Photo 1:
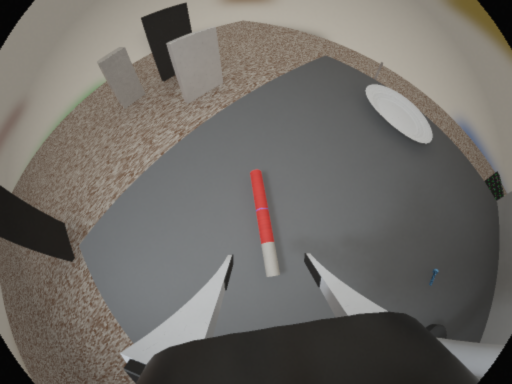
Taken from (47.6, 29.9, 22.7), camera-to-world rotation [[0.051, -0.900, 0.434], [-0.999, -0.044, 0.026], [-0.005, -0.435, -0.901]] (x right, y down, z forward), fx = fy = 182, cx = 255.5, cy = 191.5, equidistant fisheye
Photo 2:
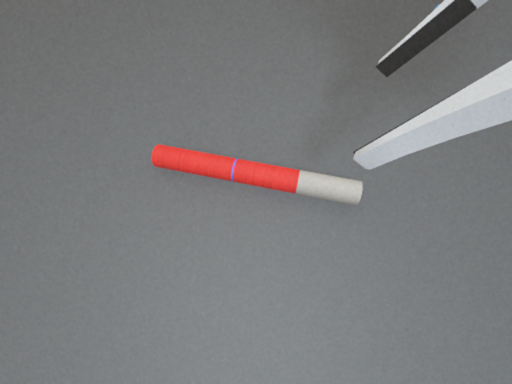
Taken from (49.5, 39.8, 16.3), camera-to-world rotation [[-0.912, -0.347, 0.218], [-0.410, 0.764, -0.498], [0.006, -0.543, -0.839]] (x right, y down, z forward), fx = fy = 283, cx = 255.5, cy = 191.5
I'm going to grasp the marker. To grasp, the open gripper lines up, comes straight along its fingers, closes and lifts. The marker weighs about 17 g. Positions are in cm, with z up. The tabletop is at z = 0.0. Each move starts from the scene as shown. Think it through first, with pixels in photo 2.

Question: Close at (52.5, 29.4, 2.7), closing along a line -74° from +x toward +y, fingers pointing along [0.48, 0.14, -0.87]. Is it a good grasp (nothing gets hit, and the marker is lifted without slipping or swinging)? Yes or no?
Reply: Open fingertips: (275, 206) and (283, 132)
Their height above the table: 2.7 cm
Way in: clear.
Between the pads: nothing. They close 1.0 cm short of it.
Answer: No

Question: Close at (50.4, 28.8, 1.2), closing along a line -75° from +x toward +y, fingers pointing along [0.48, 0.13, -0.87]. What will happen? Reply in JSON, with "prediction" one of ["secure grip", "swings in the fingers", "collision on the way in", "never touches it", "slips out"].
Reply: Open fingertips: (307, 222) and (313, 150)
Their height above the table: 1.2 cm
Way in: clear.
The fingers overlap it by 0.7 cm from their tips.
Width at the pads: 1.5 cm
Once gripped, the pads press on it about 15° from head-on.
Weight: about 17 g
Center of mass: (254, 173)
The pads can hold that.
Answer: {"prediction": "secure grip"}

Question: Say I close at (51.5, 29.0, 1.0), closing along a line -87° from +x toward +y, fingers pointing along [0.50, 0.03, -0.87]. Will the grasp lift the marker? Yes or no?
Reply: Open fingertips: (280, 217) and (305, 151)
Their height above the table: 1.0 cm
Way in: clear.
The fingers overlap it by 0.9 cm from their tips.
Width at the pads: 1.5 cm
Once gripped, the pads press on it about 5° from head-on.
Weight: about 17 g
Center of mass: (254, 173)
The pads can hold that.
Answer: Yes

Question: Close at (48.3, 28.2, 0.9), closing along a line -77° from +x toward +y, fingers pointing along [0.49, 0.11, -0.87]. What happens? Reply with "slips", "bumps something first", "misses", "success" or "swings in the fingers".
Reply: Open fingertips: (343, 229) and (345, 156)
Their height above the table: 0.9 cm
Way in: clear.
The fingers overlap it by 1.0 cm from their tips.
Width at the pads: 1.5 cm
Once gripped, the pads press on it head-on.
Weight: about 17 g
Center of mass: (254, 173)
The pads can hold that.
Answer: success

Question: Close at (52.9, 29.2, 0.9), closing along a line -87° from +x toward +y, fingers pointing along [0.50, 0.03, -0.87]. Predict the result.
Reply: Open fingertips: (257, 212) and (286, 148)
Their height above the table: 0.9 cm
Way in: clear.
The fingers overlap it by 1.1 cm from their tips.
Width at the pads: 1.5 cm
Once gripped, the pads press on it about 10° from head-on.
Weight: about 17 g
Center of mass: (254, 173)
The pads can hold that.
Answer: It's held firmly, and lifts cleanly.

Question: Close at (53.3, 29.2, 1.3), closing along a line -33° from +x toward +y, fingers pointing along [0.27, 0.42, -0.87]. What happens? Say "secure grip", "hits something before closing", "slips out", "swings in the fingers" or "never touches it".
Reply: Open fingertips: (245, 144) and (293, 203)
Their height above the table: 1.3 cm
Way in: clear.
The fingers overlap it by 0.6 cm from their tips.
They meet a corner or a slope.
That's too steep for friction to hold.
Answer: slips out
